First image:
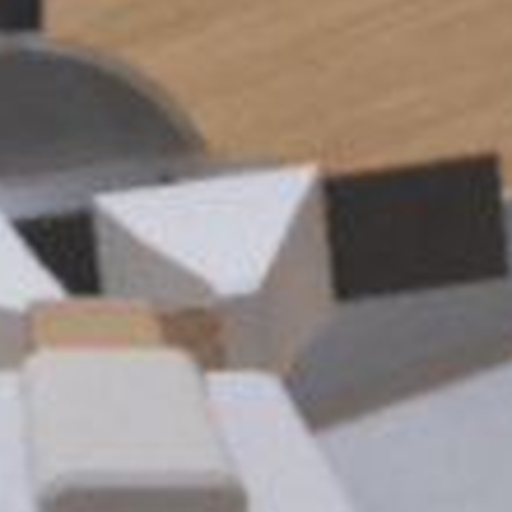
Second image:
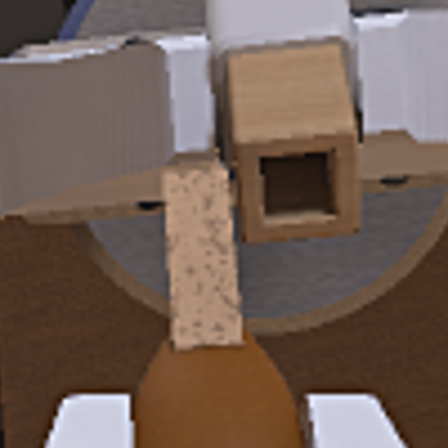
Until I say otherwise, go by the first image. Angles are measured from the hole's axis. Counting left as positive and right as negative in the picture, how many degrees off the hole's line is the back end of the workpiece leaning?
7°
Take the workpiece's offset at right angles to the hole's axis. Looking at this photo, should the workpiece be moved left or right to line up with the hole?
It should be moved left.
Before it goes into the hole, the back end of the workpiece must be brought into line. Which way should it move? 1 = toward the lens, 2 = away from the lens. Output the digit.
1
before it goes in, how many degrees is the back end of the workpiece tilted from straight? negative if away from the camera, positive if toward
-18°
